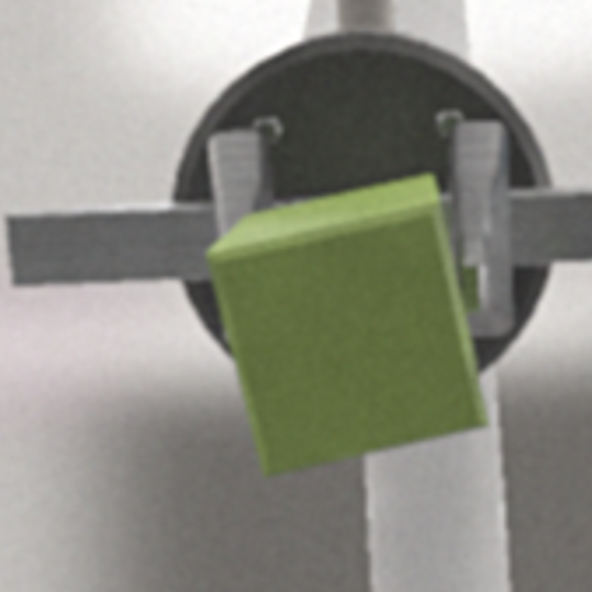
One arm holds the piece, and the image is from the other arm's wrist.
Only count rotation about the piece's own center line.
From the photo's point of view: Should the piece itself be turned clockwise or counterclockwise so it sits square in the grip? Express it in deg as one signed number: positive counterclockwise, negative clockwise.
-10.2
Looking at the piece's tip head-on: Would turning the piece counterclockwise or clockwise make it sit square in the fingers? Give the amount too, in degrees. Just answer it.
clockwise, 10.2°
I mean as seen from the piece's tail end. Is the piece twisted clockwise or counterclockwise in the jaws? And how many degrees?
clockwise, 10.2°
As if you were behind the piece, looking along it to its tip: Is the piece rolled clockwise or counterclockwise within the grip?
clockwise
